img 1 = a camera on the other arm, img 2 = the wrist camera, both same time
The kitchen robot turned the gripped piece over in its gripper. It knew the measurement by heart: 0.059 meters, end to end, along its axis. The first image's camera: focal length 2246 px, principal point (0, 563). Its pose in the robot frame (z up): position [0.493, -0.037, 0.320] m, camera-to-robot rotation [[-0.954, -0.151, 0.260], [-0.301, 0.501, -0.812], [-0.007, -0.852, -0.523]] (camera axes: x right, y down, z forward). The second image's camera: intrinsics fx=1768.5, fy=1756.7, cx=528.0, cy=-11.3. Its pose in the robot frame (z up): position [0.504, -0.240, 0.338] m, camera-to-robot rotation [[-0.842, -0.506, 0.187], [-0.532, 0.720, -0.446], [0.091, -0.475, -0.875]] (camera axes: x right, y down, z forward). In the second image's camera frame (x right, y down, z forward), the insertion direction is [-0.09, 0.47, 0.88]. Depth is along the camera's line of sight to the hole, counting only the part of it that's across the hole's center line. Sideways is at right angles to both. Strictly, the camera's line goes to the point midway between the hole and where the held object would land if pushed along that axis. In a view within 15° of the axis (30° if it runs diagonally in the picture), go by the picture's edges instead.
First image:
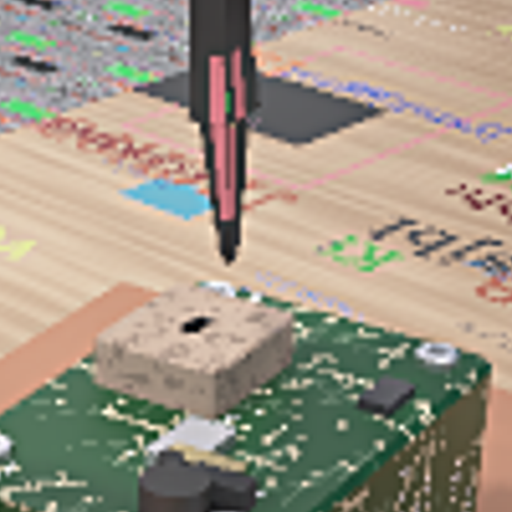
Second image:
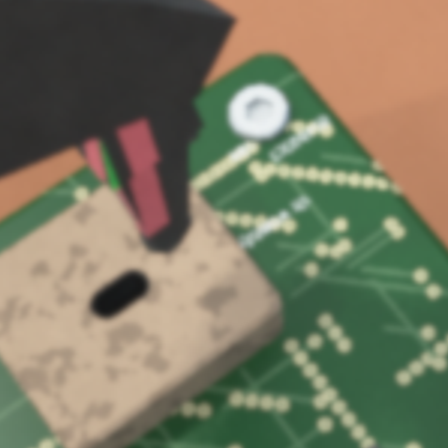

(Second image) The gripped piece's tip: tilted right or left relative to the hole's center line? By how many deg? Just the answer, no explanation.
Right, 1°

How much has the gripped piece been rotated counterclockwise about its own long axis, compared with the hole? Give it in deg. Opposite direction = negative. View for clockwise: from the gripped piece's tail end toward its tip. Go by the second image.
2

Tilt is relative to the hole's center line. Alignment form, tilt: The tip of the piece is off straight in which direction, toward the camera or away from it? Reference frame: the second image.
The tip is off straight by 5° toward the camera.

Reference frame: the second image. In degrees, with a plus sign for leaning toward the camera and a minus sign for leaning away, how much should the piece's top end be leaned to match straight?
+5°
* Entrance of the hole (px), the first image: (196, 324)
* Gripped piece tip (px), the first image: (229, 262)
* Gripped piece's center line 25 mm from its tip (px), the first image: (221, 45)
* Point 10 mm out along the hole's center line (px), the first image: (200, 243)
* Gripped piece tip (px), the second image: (172, 246)
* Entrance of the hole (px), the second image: (120, 294)
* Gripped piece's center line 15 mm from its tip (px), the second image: (141, 149)
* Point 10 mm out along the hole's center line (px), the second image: (104, 248)
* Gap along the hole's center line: 6.5 mm
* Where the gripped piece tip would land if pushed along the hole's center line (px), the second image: (179, 275)
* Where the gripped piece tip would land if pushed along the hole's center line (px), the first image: (227, 314)

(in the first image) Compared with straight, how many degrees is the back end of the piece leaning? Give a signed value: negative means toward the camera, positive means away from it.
+3°

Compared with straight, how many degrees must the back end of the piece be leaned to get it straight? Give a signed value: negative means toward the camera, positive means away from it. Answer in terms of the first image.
-3°
